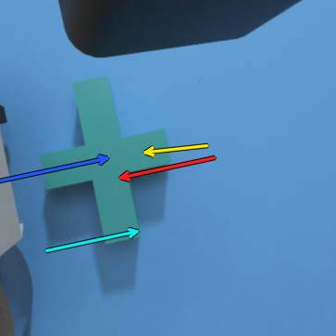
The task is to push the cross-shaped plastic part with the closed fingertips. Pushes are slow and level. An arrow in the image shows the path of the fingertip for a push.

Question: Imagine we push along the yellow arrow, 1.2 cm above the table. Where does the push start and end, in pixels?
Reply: From (207, 145) to (145, 152)

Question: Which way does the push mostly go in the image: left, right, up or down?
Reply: left

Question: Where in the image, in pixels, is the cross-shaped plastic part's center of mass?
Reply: (108, 157)

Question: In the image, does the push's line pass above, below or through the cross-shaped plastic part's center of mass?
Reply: Through it

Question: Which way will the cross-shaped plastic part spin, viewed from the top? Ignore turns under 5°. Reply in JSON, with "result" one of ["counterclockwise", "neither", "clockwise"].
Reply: {"result": "neither"}
